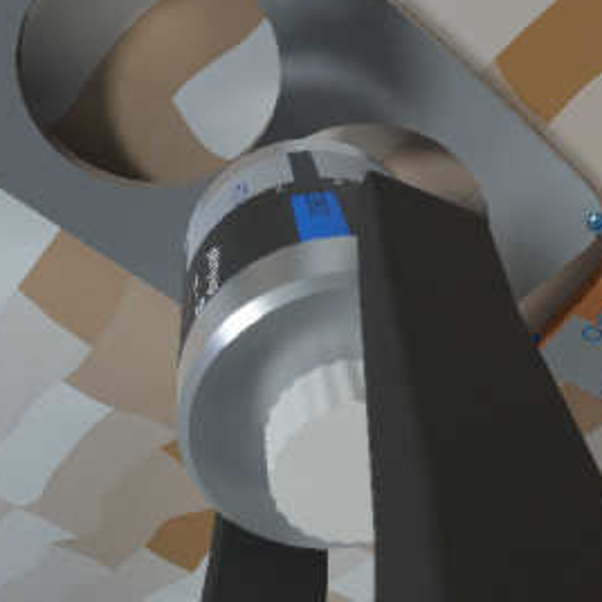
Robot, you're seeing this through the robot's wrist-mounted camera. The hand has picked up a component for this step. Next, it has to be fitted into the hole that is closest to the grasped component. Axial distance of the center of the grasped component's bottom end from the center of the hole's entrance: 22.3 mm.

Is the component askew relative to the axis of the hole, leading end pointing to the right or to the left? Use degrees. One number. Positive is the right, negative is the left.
-8.2

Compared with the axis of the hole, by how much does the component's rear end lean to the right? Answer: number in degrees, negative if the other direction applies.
+8.2

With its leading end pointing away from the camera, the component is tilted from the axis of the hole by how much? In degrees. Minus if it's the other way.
+9.8

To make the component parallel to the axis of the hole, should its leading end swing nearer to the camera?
yes

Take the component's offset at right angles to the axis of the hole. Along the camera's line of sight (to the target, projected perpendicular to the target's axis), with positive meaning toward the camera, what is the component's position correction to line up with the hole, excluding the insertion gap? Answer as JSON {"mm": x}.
{"mm": -9.6}

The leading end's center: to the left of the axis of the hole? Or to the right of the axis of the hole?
left

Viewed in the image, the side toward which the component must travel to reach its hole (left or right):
Right

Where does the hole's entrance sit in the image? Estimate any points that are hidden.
(366, 235)

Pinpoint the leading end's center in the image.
(305, 251)

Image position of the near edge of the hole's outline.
(370, 123)

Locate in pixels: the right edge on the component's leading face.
(414, 246)

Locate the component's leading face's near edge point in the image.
(301, 144)

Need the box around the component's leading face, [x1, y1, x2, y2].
[193, 144, 413, 346]

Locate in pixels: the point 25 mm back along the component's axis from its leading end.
(316, 296)

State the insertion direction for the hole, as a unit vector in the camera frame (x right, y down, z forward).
[0.00, -0.66, 0.75]

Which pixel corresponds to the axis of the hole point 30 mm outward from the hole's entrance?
(368, 300)

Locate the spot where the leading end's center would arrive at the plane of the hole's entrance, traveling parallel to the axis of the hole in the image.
(308, 205)

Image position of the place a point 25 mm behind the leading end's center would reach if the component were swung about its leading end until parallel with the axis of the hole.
(301, 312)

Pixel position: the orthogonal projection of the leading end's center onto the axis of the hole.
(368, 282)
